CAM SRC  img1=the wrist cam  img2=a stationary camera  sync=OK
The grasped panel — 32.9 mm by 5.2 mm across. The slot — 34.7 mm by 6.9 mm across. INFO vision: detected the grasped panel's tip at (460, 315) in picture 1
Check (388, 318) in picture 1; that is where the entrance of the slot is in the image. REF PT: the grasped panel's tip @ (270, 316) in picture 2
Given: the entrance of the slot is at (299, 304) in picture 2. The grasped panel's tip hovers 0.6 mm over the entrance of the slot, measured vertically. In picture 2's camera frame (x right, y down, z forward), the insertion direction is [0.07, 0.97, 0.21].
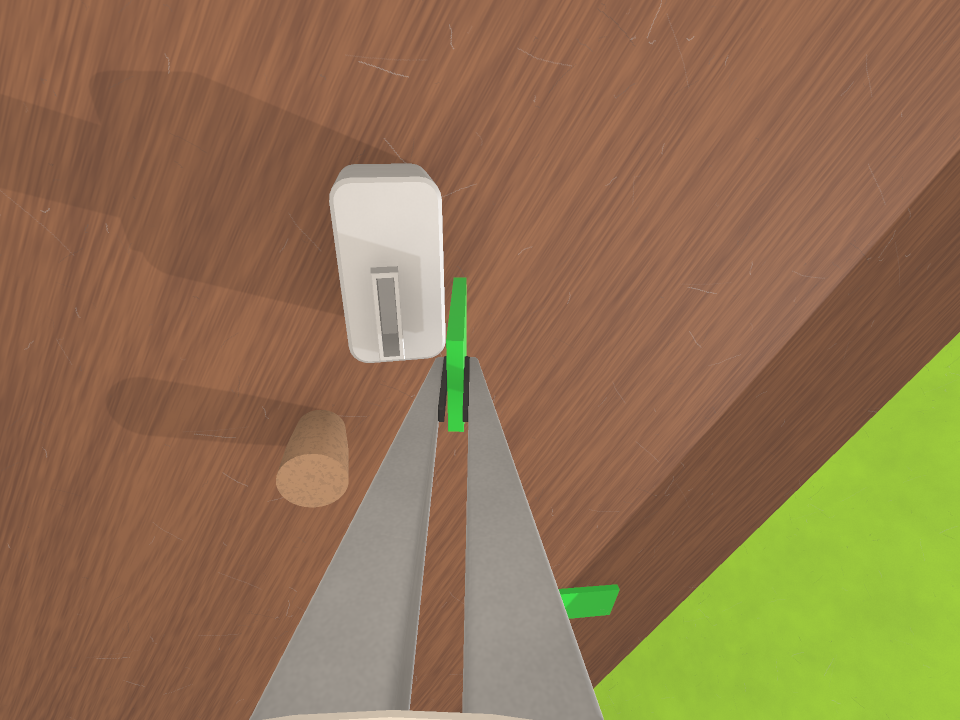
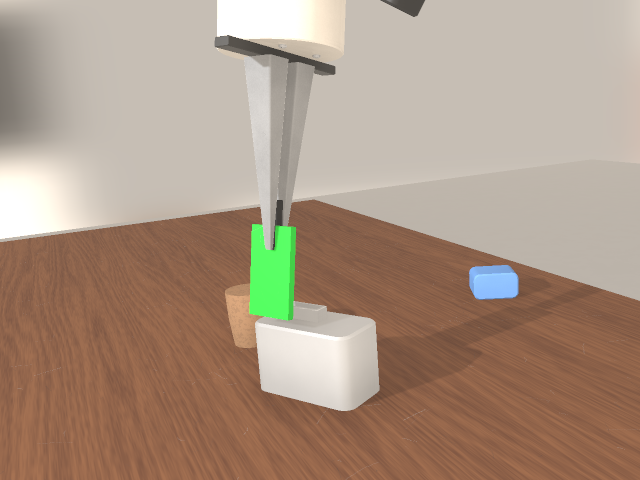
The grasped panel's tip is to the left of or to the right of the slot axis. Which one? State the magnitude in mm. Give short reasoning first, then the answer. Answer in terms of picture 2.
Leading end at (270, 316), slot at (299, 304)
Gap along the axis ≈ 0.6 mm
Pushed straight in, it lands at (270, 317)
Its miss has a component of 29.2 px to the left
Scale that way ≈ 1.5 px/mm
Offset = 29.2 / 1.5 = 19.5 mm
So: 19.5 mm left
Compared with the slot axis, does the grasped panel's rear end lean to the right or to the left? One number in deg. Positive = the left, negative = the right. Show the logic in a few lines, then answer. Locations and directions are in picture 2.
Leading end at (270, 316)
30 mm back along its center line: (272, 270)
If it were straight, that would be at (266, 272)
The difference has a component of 5.5 px to the right
At about 1.55 px/mm, that's 5.5 / 1.55 = 3.5 mm
Its rear end leans asin(3.5 / 30) = 7° that way, so its leading end points to the left
So: -7
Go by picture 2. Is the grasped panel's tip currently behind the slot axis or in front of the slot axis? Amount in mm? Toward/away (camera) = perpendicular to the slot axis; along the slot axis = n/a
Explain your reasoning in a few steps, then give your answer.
Picture 2: leading end at (270, 316), slot at (299, 304)
Picture 1: leading end at (460, 315), slot at (388, 318)
Let g be the gap along the axis, d the offset away from picture 2's camera, and s the offset to the right in picture 2
s ≈ -19.5 mm
In picture 2 it looks -6.2 mm out along the axis: 0.95 g + 0.3 d + 0.01 s = -6.2
In picture 1 it looks 29.6 mm across the axis (right is positive): -0.75 d - 0.66 s = 29.6
Solving: g = 0.7 mm, d = -22.3 mm
So: 22.3 mm in front
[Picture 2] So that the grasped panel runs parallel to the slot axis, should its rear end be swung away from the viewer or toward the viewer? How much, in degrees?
8° toward
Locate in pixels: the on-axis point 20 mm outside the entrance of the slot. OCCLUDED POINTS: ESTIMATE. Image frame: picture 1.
(390, 339)
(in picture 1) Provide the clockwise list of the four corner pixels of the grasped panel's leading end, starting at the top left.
(453, 277), (466, 277), (466, 350), (454, 350)
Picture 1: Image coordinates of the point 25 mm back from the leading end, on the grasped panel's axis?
(458, 341)
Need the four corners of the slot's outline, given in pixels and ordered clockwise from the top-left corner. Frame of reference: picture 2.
(276, 302), (282, 300), (322, 306), (316, 309)
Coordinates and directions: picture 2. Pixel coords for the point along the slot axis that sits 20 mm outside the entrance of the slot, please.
(296, 276)
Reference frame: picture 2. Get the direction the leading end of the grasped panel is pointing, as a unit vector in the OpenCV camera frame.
[-0.03, 1.00, 0.07]
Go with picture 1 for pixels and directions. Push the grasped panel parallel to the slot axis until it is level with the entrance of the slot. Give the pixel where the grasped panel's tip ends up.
(460, 314)
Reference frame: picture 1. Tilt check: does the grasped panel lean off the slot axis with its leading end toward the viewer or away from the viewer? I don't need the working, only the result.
away
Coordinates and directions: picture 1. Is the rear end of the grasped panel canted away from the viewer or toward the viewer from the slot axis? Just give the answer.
toward
